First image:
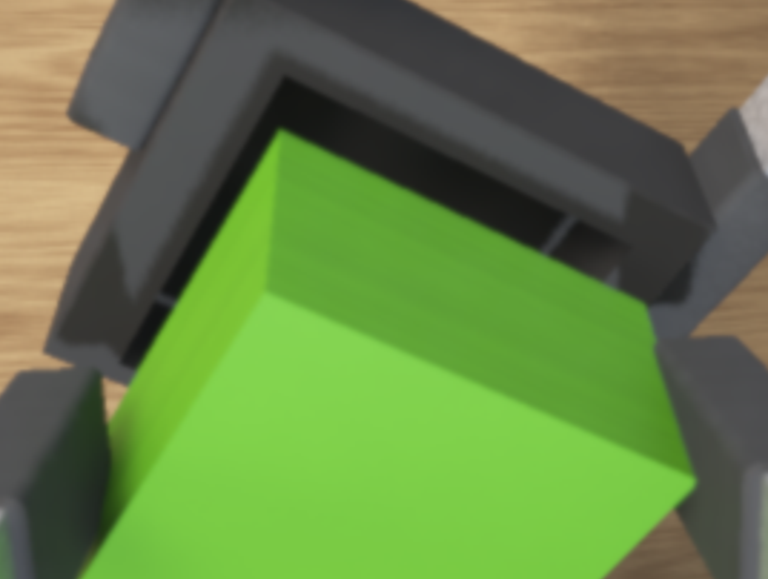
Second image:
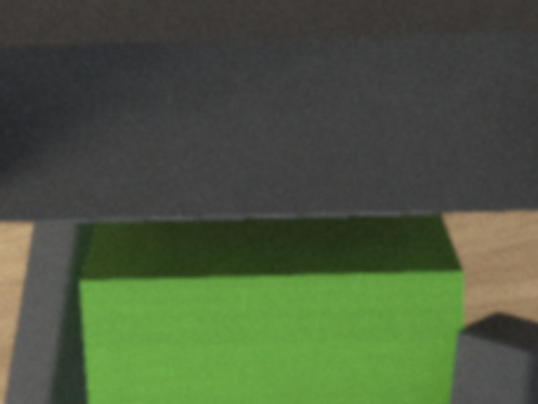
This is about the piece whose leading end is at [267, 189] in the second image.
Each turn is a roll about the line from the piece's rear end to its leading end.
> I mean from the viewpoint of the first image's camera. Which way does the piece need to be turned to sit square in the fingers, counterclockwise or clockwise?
Counterclockwise
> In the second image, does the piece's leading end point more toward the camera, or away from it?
Toward
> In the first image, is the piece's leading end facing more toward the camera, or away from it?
Away
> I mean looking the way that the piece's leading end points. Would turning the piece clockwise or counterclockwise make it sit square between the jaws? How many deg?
Counterclockwise, 32 deg
